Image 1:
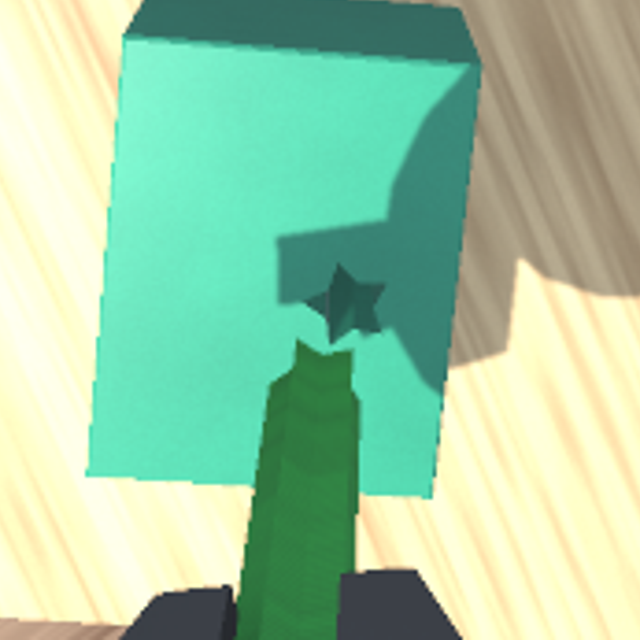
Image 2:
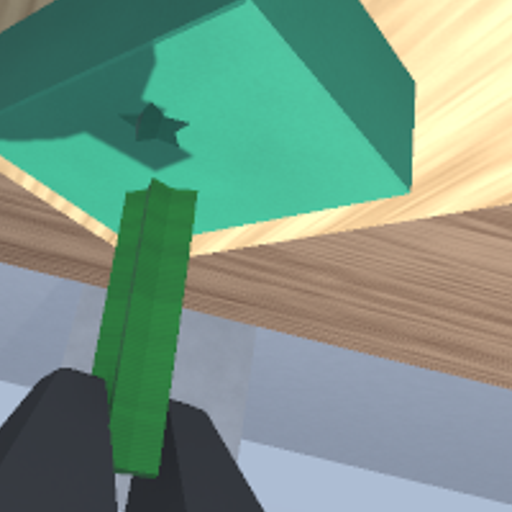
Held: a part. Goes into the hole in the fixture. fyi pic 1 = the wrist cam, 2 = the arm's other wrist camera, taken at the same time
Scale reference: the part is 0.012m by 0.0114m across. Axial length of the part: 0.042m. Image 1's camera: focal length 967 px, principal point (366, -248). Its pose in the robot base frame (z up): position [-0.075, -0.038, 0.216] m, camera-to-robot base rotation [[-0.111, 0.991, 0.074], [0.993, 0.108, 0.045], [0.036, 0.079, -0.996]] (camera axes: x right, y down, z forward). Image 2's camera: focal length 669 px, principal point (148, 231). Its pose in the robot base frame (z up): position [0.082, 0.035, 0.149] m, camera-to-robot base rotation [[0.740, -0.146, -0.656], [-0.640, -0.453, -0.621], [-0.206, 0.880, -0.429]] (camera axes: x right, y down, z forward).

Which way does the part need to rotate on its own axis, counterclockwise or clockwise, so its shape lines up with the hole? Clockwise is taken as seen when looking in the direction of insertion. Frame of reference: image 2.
Clockwise

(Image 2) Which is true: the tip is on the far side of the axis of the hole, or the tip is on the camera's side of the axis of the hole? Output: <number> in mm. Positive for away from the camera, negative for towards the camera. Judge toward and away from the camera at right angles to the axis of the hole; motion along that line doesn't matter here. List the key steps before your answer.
Image 2: tip at (165, 197), hole at (154, 126)
Image 1: tip at (317, 379), hole at (348, 305)
Let g be the gap along the axis, d the offset away from image 2's camera, and s the offset to the right in image 2
s ≈ 4.3 mm
In image 2 it looks 10.4 mm out along the axis: 0.83 g + 0.56 d - 0.01 s = 10.4
In image 1 it looks 8.0 mm out along the axis: 0.56 g - 0.68 d + 0.48 s = 8.0
Solving: g = 11.9 mm, d = 1.0 mm
=> 1.0

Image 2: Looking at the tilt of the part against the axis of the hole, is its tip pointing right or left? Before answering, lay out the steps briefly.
Tip at (165, 197)
30 mm back along its center line: (134, 384)
If it were straight, that would be at (123, 382)
The difference has a component of 11.8 px right
At about 7.13 px/mm, that's 11.8 / 7.13 = 1.7 mm
Its rear end leans asin(1.7 / 30) = 3° that way, so its tip points left
=> Left
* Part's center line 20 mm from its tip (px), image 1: (305, 518)
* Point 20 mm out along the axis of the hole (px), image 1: (350, 413)
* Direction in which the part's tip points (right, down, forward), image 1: [0.01, -0.10, 0.99]
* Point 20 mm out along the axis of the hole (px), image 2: (128, 233)
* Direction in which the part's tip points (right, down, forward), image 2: [0.15, -0.90, 0.42]
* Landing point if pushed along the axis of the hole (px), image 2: (178, 135)
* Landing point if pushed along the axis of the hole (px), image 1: (318, 317)
